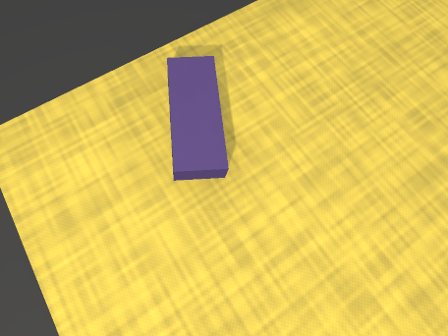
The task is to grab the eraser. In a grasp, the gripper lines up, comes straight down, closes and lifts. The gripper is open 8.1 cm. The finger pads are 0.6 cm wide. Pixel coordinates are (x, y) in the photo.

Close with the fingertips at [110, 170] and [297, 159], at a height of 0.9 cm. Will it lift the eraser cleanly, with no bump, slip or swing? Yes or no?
Yes
